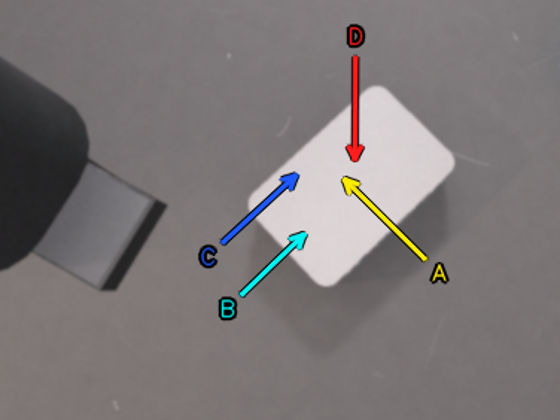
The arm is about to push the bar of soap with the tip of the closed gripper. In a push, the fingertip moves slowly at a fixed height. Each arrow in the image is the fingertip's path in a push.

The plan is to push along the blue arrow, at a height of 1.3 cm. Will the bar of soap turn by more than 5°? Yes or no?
Yes
